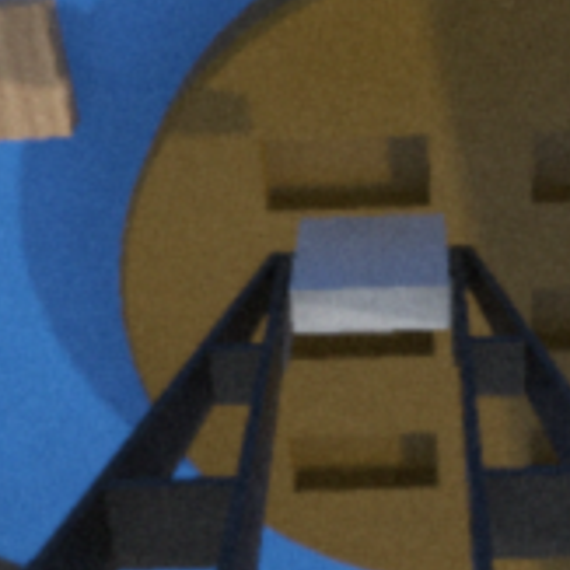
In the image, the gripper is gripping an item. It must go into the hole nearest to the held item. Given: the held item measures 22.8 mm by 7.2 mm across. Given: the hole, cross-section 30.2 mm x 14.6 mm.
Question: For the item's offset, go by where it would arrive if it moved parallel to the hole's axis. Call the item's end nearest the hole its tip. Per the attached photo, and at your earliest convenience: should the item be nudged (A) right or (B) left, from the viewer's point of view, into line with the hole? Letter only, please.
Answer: B
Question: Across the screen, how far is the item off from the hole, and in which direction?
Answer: 5.3 mm to the right
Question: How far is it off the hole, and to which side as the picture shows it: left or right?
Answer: 5.3 mm to the right
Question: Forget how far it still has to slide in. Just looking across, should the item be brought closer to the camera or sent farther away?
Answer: farther away
